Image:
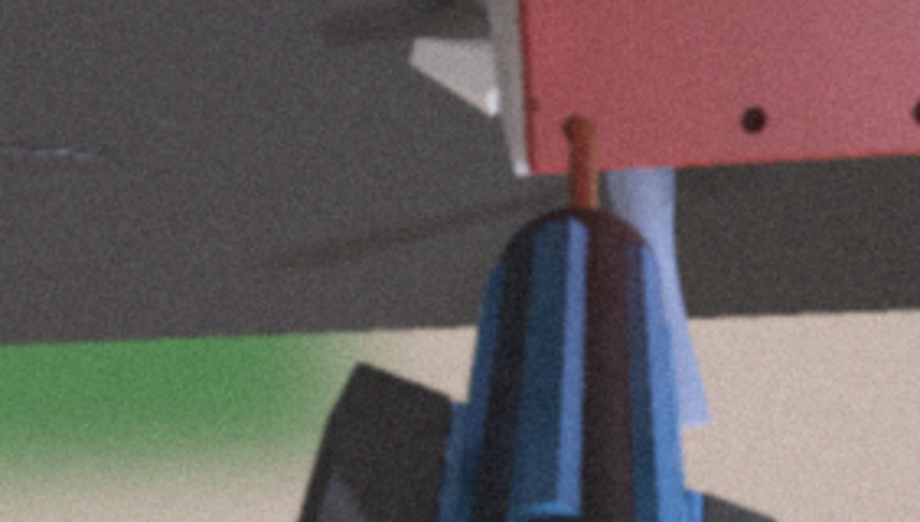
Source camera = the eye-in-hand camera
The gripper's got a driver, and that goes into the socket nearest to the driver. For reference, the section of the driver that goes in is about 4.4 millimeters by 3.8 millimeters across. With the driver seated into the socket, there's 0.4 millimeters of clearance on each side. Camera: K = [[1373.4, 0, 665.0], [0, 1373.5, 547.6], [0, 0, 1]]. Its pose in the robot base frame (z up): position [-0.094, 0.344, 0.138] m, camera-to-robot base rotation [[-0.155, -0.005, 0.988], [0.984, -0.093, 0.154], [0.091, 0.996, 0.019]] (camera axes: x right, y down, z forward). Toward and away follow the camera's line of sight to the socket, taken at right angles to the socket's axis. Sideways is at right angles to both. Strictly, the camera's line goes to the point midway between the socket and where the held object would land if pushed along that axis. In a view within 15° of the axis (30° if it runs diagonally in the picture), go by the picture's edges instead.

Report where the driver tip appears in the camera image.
[583, 127]
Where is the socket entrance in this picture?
[576, 129]
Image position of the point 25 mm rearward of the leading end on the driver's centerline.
[582, 183]
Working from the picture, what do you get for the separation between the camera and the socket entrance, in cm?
24.1 cm
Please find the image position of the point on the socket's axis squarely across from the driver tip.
[581, 141]
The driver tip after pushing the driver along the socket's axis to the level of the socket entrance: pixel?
[578, 115]
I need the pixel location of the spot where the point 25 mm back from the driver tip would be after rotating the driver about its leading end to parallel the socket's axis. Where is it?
[604, 173]
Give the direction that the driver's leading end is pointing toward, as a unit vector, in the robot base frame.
[0.81, 0.14, -0.56]
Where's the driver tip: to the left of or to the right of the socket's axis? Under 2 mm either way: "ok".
ok
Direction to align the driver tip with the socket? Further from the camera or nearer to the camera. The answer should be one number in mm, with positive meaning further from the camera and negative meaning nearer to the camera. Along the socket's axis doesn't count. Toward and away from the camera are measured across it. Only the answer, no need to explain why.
+1.9
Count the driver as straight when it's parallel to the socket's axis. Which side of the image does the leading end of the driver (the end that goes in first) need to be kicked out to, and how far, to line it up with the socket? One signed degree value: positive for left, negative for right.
8.2°
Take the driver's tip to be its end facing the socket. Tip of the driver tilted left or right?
Right
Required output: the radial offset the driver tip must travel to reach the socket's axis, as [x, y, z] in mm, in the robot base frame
[1.2, -0.4, 1.9]
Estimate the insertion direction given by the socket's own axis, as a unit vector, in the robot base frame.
[0.85, 0.01, -0.53]
